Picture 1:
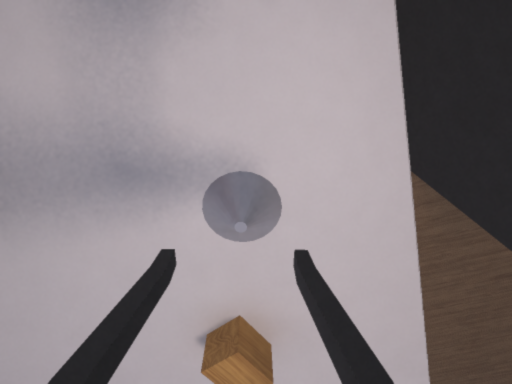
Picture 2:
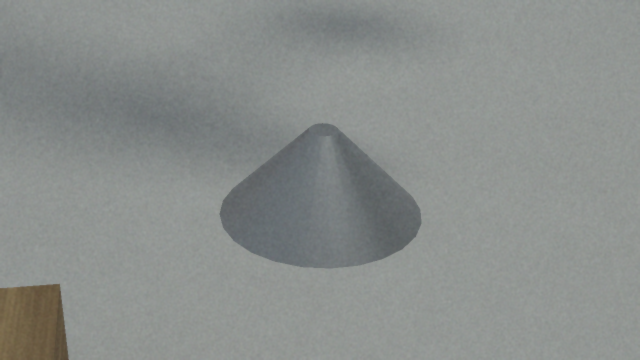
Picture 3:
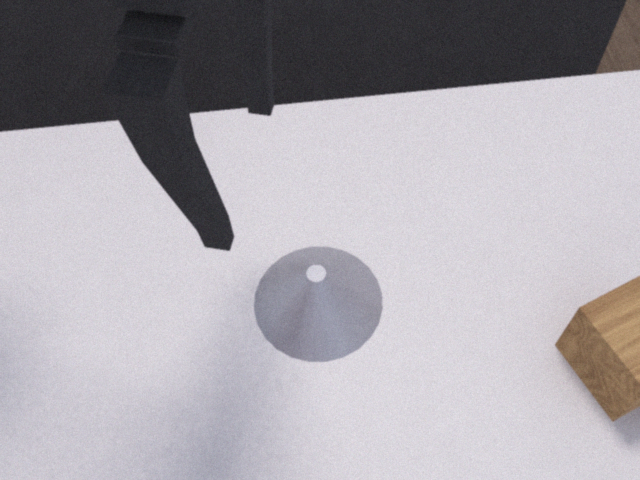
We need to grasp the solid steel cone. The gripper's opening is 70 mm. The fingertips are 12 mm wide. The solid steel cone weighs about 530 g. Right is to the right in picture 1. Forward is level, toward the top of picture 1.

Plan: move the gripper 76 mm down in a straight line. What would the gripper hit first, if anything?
Nothing
